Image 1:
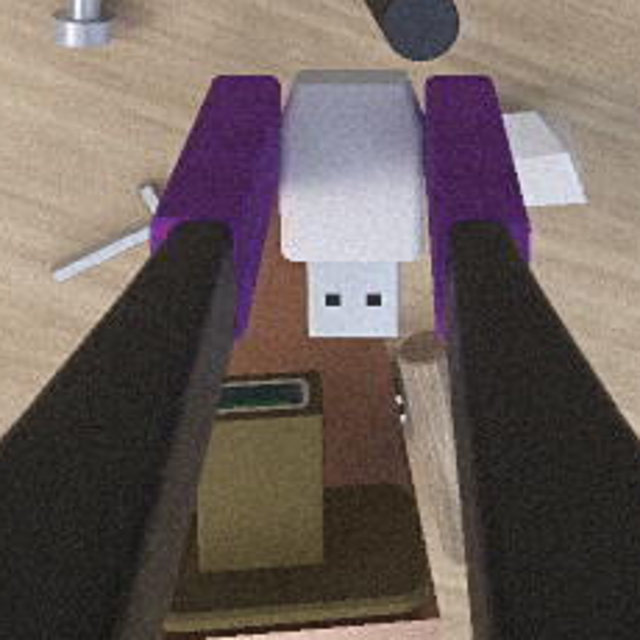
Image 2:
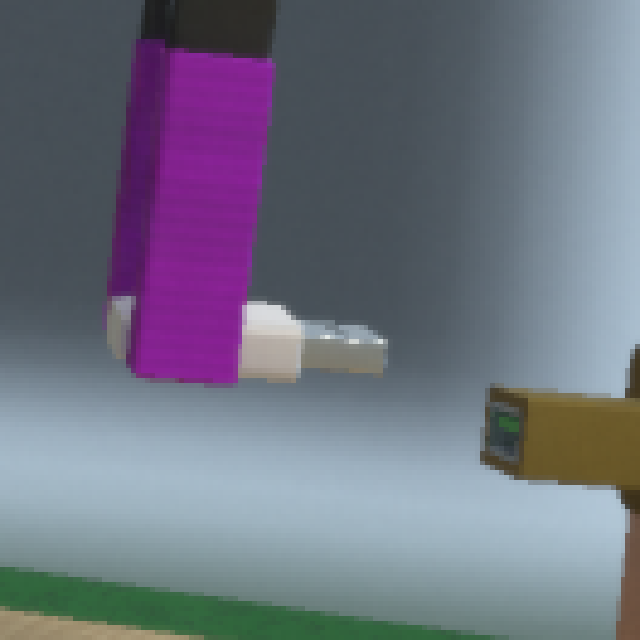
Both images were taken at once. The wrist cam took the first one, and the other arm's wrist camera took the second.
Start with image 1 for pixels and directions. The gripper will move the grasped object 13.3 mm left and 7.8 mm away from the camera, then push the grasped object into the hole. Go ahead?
Not yet. Twist the grasped object 7° counterclockwise, as seen from its tail end. Then make that move, and push it straight in.
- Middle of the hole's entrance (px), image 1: (258, 395)
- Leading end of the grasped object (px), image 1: (354, 329)
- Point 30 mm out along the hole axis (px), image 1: (254, 203)
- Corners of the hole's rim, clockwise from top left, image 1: (214, 387), (302, 382), (303, 404), (213, 410)
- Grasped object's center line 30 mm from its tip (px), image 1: (352, 120)
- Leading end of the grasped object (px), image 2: (375, 350)
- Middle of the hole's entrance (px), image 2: (503, 431)
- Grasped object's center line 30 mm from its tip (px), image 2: (156, 331)
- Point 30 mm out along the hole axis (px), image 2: (279, 411)
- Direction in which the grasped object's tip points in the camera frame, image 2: [0.98, 0.09, 0.17]
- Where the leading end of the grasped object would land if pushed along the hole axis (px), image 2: (482, 360)
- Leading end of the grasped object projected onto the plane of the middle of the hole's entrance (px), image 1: (354, 426)

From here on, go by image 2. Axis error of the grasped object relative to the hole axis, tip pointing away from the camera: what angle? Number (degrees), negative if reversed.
0
